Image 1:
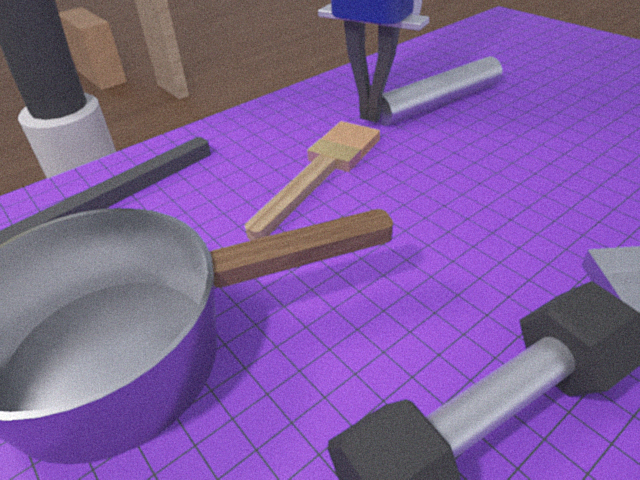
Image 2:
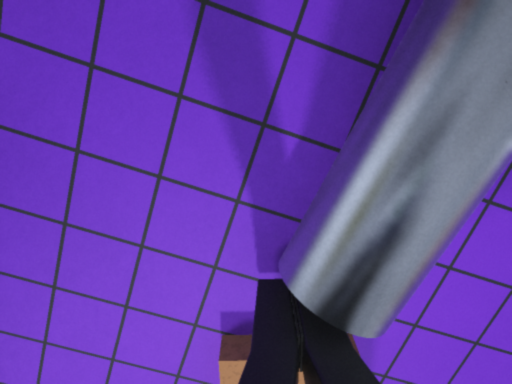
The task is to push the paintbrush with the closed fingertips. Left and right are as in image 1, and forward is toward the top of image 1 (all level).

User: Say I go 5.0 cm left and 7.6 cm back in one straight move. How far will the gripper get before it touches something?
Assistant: About 1.9 cm
